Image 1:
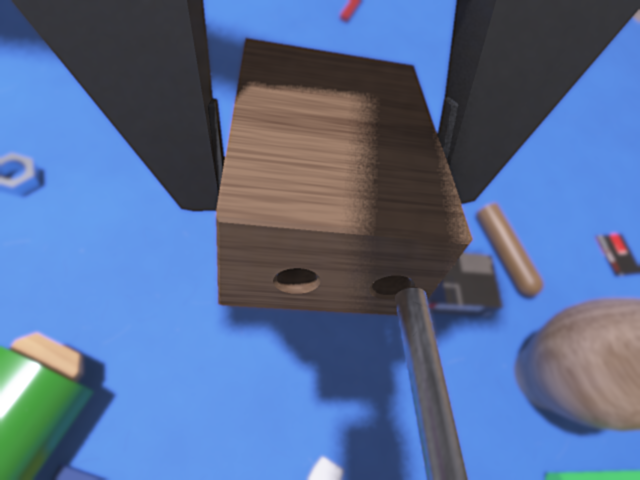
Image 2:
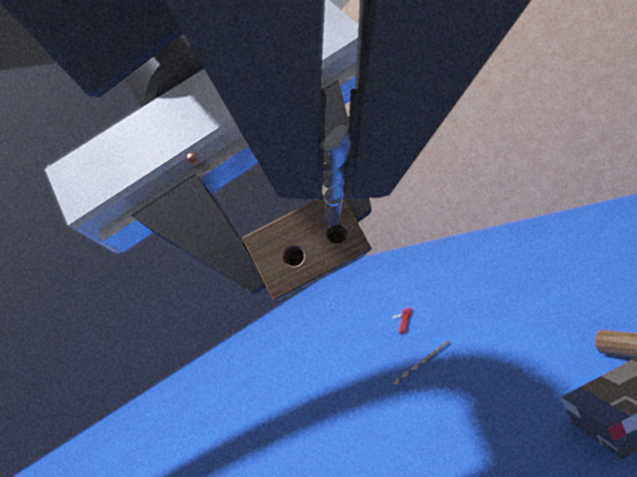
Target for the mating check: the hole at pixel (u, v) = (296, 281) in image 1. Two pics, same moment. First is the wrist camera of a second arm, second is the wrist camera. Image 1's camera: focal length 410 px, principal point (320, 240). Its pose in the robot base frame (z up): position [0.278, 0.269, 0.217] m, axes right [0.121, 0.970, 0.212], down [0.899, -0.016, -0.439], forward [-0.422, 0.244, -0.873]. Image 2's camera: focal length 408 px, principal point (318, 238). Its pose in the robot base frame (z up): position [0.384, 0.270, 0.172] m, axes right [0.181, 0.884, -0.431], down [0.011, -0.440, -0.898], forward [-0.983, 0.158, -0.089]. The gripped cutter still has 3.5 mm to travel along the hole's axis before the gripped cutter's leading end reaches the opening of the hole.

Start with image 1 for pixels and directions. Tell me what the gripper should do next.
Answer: Move the gripped cutter 1.65 cm left. Then guide it straight in.
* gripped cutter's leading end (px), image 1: (409, 293)
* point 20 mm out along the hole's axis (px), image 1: (296, 420)
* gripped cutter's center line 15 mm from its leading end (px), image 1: (430, 399)
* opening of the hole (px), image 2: (293, 256)
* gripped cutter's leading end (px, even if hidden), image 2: (332, 218)
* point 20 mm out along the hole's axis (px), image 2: (287, 250)
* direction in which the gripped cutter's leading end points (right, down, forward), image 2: [0.03, 0.12, 0.99]
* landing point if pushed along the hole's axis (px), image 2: (332, 220)
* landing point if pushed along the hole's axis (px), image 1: (405, 273)
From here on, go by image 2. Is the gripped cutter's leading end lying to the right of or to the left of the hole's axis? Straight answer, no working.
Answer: right
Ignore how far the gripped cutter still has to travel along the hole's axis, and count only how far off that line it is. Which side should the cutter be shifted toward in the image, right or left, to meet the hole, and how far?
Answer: Left, 12.2 mm
